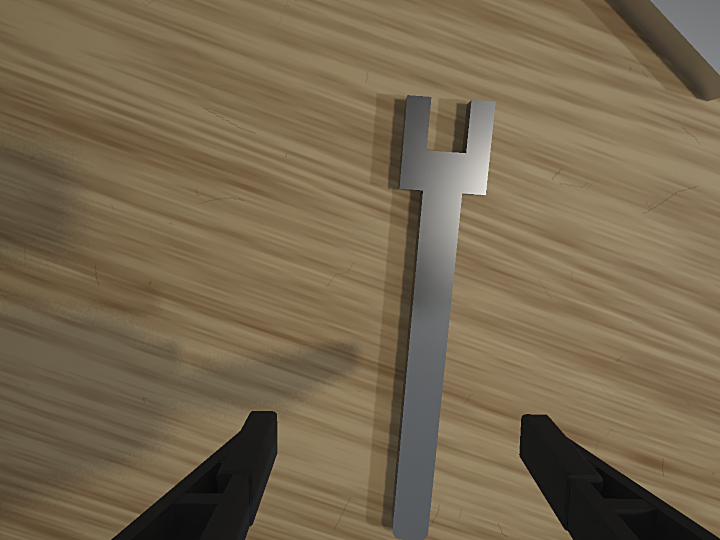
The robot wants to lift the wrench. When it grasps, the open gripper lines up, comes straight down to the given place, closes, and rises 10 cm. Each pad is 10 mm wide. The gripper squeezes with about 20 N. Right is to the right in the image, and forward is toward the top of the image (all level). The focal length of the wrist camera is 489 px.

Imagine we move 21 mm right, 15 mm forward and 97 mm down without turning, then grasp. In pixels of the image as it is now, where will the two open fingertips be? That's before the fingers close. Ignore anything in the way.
(359, 305) and (500, 307)

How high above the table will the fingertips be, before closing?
6 mm

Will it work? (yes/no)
yes
